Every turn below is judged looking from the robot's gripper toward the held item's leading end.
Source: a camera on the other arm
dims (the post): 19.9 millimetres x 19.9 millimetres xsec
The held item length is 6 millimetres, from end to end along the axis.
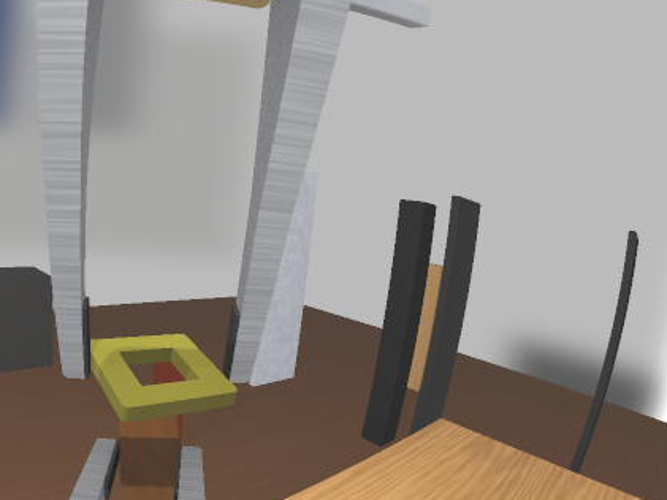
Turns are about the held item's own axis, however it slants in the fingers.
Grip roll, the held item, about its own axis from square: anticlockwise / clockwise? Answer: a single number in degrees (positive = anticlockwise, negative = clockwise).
+23

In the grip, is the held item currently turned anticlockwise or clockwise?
anticlockwise
